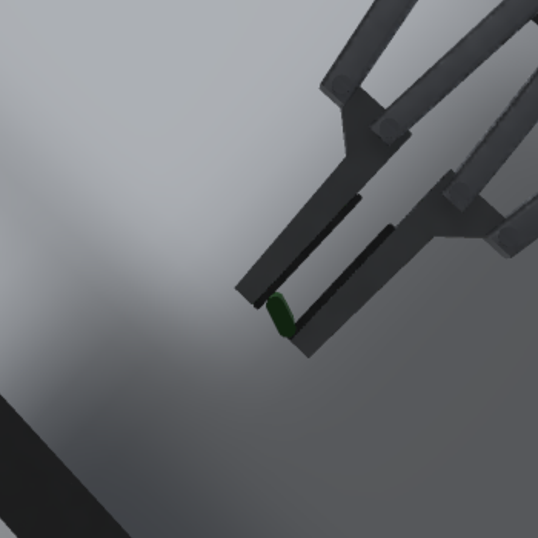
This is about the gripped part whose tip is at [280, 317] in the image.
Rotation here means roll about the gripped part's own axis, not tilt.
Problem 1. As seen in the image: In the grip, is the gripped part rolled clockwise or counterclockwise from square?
Clockwise

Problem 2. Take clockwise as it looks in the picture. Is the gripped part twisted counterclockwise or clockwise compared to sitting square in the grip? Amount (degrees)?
Clockwise, 20°

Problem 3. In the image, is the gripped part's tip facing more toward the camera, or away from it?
Toward
